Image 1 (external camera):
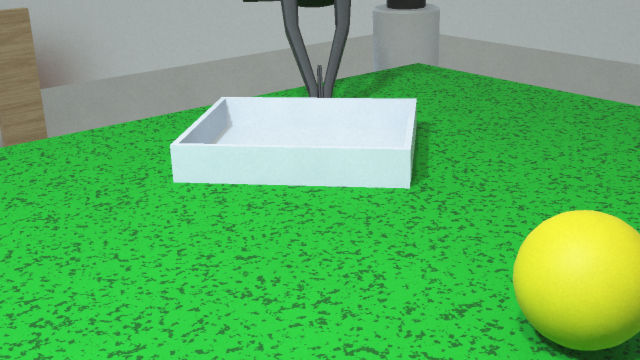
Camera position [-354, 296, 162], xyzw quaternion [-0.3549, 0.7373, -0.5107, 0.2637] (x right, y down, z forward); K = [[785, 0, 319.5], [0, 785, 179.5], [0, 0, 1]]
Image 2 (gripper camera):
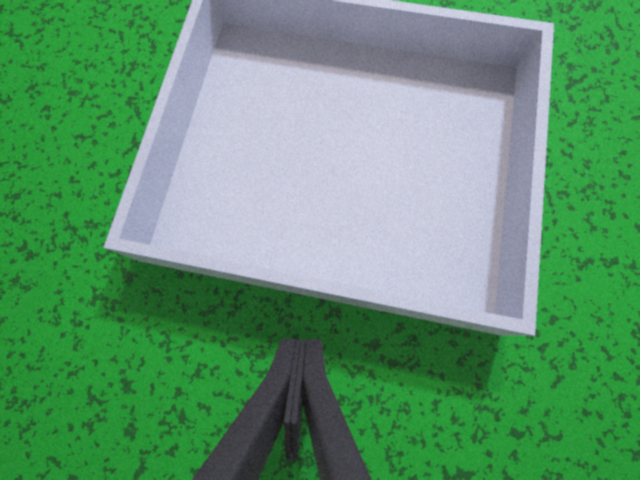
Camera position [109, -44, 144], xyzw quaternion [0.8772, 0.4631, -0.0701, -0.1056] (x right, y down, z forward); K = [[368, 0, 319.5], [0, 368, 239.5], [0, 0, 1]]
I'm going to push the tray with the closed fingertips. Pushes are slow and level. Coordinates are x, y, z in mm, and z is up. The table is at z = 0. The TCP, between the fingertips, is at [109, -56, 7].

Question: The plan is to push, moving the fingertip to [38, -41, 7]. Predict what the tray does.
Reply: It slides, and turns clockwise by about 25° (seen from above).
